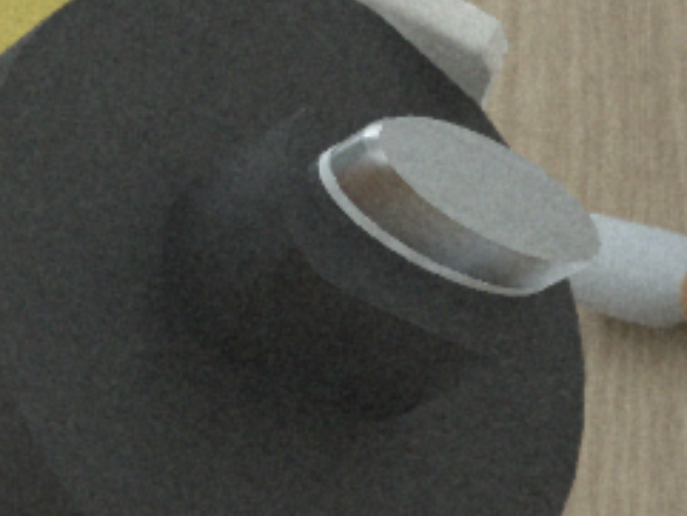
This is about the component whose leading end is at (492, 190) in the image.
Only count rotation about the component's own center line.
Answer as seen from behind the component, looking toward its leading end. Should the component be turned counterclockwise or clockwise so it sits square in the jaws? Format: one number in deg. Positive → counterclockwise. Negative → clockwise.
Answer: 17.9
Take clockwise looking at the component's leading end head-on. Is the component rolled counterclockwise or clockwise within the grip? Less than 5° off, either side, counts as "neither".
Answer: counterclockwise
